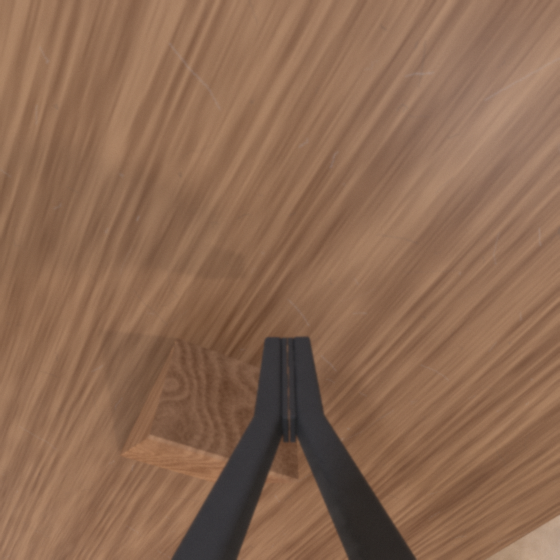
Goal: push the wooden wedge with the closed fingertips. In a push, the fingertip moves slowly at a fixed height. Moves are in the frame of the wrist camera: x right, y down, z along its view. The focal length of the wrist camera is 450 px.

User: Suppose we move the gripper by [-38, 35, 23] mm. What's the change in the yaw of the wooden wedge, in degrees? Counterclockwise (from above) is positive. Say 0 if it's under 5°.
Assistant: 15

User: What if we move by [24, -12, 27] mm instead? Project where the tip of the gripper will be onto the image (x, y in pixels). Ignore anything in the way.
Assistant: [352, 304]
